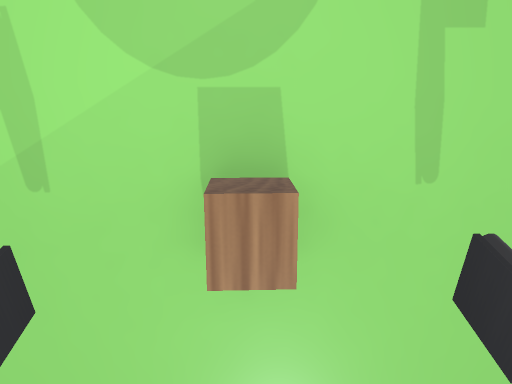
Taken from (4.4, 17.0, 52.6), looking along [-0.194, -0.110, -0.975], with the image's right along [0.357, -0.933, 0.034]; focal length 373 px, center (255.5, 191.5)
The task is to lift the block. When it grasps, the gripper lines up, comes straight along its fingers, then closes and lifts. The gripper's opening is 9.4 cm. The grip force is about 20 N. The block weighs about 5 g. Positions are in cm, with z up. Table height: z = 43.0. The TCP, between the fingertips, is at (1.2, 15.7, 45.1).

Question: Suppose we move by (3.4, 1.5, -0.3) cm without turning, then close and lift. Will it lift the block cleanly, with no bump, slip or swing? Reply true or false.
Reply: false

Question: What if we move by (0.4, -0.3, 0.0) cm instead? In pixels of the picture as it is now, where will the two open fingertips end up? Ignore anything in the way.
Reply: (42, 268) and (481, 256)
